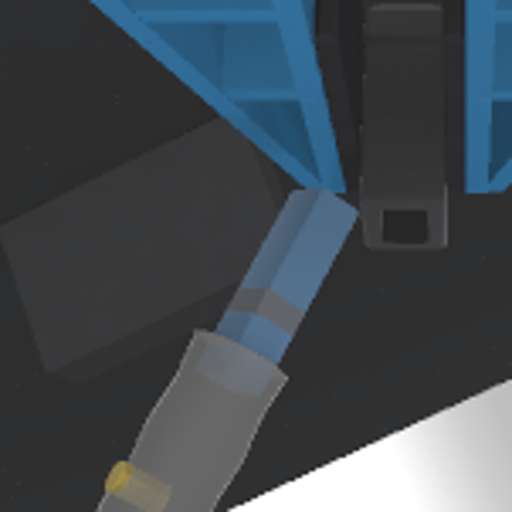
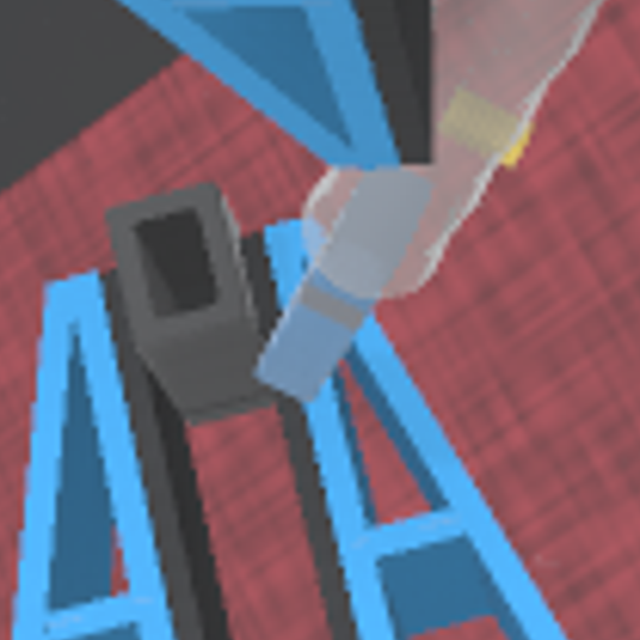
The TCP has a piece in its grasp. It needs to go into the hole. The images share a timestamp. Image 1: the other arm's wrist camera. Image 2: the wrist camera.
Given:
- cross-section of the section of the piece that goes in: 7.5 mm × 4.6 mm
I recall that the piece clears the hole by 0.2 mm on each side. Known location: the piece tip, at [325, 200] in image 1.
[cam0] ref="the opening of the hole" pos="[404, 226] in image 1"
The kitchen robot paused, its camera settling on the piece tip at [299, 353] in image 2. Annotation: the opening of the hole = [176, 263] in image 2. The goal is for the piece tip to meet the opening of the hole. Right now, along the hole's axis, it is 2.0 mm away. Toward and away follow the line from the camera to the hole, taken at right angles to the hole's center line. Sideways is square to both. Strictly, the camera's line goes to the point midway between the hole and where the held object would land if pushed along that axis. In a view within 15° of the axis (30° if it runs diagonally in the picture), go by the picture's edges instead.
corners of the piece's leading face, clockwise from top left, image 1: [291, 189], [323, 186], [361, 212], [328, 214]
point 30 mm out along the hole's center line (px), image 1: [398, 509]
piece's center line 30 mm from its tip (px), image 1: [175, 475]
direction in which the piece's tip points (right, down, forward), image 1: [0.45, -0.86, 0.23]
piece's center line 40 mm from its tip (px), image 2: [487, 42]
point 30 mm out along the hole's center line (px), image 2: [94, 118]
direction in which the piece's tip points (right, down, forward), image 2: [-0.38, 0.47, 0.80]
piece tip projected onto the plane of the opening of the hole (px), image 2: [303, 360]
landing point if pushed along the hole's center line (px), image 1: [326, 182]
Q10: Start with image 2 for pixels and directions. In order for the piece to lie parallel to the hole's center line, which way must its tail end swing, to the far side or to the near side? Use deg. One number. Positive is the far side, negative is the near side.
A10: -1
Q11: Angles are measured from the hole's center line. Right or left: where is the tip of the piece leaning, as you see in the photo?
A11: left
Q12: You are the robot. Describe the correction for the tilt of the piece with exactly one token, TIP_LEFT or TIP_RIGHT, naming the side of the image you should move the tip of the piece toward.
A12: TIP_RIGHT
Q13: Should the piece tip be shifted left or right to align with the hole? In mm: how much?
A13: left, 4.8 mm
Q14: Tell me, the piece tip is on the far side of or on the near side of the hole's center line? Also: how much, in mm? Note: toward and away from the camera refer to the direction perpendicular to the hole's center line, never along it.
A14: near side, 11.1 mm
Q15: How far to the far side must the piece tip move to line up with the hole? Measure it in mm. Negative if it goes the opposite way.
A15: +11.1
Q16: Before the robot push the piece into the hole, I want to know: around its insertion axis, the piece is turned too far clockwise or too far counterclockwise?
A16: Too far clockwise
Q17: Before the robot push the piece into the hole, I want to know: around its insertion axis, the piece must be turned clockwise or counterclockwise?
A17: Counterclockwise
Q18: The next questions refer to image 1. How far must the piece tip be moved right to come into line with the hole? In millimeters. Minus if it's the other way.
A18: +7.9
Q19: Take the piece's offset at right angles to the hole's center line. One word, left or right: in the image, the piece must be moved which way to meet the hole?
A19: right
